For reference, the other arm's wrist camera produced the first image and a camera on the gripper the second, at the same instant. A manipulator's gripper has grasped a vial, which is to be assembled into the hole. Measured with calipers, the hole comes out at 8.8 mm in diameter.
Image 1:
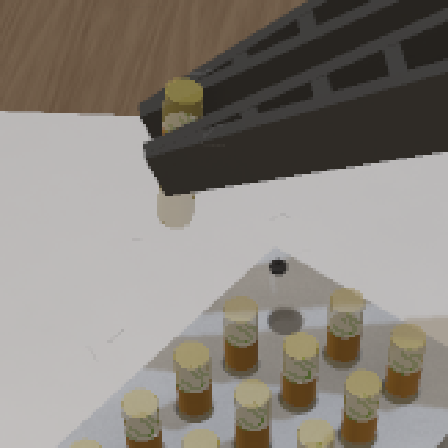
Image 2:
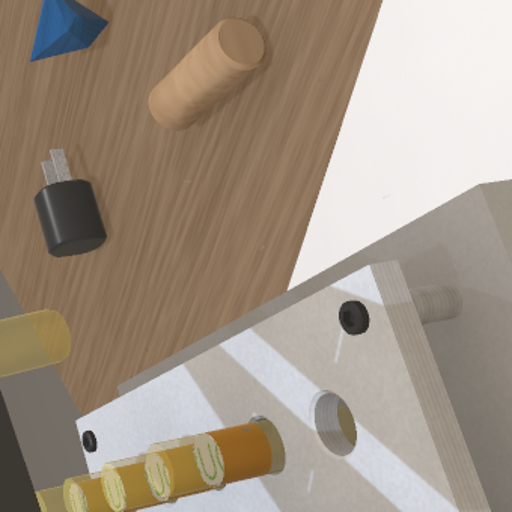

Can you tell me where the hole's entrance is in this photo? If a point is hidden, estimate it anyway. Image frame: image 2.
[331, 425]
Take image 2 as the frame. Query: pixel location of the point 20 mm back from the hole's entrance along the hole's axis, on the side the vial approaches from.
[208, 452]
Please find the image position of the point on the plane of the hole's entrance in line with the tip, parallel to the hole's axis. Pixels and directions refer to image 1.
[182, 310]
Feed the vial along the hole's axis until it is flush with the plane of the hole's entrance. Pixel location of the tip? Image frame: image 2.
[233, 304]
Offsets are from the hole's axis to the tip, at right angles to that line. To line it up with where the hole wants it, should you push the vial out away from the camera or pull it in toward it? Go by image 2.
Pull in
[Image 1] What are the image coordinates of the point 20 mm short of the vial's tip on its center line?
[180, 145]
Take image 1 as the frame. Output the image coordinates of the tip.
[175, 217]
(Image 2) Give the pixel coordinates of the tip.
[57, 334]
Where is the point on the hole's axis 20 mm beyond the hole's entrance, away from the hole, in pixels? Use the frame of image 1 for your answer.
[287, 261]
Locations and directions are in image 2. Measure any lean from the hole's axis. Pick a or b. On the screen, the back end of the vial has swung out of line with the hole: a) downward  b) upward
a
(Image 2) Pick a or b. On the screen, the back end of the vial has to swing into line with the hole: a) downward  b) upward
b
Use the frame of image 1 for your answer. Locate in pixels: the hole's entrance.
[285, 319]
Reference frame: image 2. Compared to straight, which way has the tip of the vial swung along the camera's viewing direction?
Away from the camera
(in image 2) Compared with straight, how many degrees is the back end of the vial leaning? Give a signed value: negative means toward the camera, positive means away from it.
-5°
